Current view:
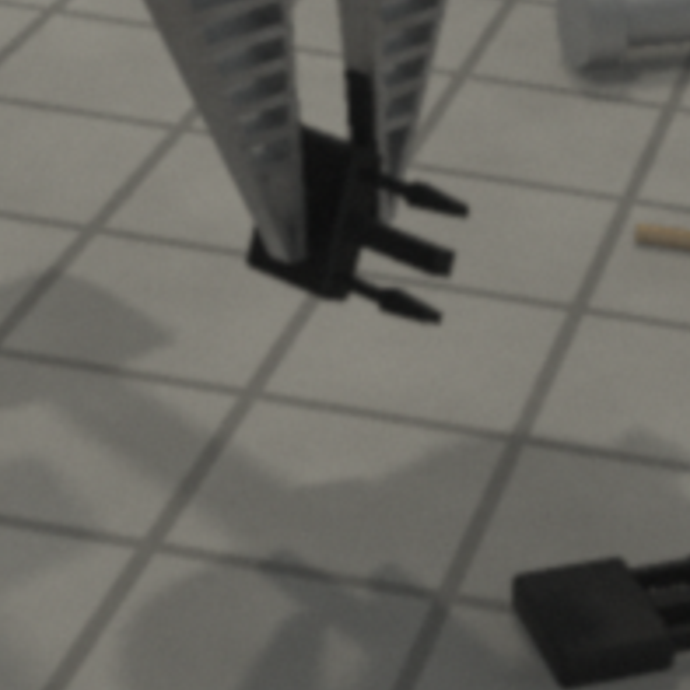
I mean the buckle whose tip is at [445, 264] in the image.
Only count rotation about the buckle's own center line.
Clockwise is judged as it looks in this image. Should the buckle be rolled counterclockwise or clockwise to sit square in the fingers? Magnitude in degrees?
counterclockwise, 24.0°
